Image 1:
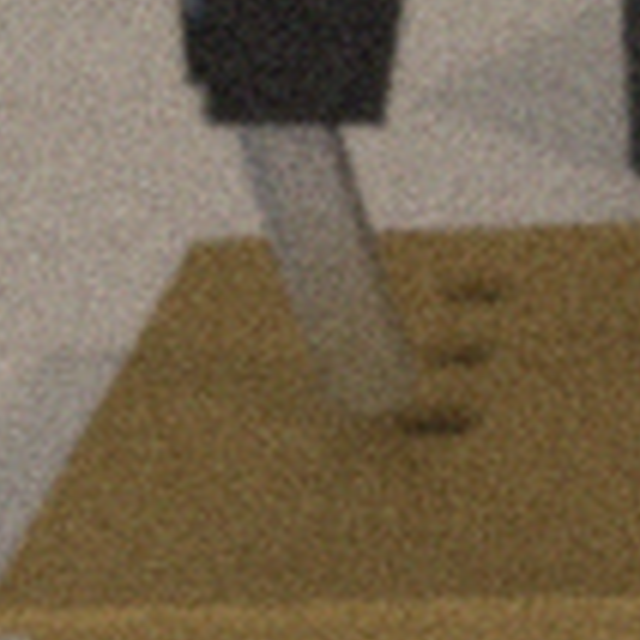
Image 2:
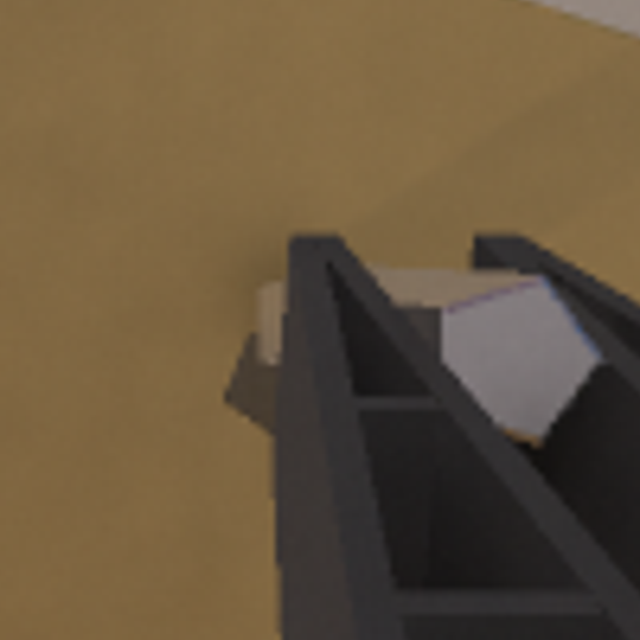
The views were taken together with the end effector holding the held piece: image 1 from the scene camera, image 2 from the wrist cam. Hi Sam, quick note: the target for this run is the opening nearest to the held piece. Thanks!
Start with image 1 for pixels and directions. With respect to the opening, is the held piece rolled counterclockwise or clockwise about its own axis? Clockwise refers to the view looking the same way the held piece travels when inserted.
Counterclockwise

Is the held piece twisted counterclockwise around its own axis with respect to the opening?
Yes

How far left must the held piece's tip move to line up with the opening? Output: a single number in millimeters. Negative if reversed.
-5.3

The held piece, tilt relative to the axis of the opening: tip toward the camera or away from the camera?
Away
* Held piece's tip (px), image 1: (375, 395)
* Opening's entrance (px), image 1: (439, 418)
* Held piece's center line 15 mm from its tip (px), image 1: (324, 241)
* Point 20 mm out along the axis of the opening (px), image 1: (420, 194)
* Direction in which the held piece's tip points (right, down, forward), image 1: [0.27, 0.80, 0.53]
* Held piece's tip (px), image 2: (309, 323)
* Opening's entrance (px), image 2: (281, 381)
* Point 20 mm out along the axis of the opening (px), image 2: (354, 465)
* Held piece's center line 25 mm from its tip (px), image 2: (386, 337)
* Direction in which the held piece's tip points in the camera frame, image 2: [0.03, -0.05, 1.00]
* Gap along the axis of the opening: 2.5 mm
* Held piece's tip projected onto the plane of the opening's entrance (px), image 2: (301, 314)
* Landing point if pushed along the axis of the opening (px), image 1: (378, 423)

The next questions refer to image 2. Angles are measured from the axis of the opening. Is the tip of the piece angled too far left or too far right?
Too far right

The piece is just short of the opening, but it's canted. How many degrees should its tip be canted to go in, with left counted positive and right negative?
+4°
